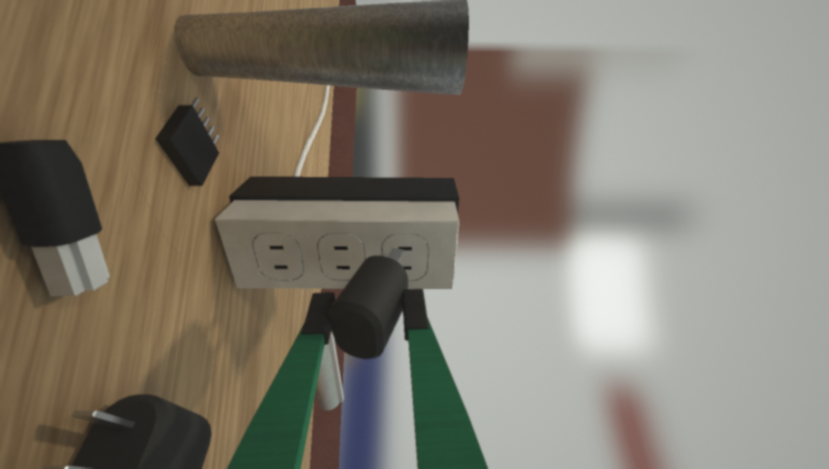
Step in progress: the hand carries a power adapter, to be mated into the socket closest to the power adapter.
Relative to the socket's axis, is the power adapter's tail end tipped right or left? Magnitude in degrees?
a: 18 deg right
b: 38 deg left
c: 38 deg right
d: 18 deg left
d

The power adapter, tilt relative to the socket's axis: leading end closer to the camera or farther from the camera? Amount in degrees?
Closer, 3 deg

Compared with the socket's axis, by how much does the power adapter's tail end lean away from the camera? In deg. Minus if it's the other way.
+3

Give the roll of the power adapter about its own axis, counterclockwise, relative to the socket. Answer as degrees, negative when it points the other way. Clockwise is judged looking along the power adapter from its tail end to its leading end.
0

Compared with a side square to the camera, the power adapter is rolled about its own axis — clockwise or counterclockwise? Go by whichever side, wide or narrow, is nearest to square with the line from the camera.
Counterclockwise
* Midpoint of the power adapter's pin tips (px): [398, 259]
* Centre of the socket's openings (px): [405, 258]
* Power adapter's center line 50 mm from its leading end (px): [357, 328]
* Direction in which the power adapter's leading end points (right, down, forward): [0.30, -0.51, 0.80]
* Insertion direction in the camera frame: [0.00, -0.51, 0.86]
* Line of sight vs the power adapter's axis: 41 deg
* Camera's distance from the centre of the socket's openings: 18.7 cm
